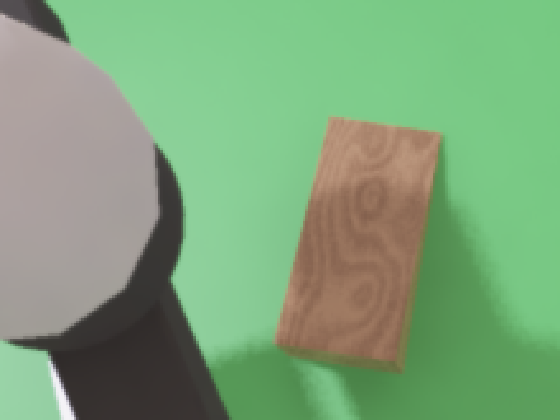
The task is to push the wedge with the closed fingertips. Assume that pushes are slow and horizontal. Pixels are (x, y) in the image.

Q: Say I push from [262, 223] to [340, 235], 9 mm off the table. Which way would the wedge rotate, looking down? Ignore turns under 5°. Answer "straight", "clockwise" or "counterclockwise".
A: clockwise
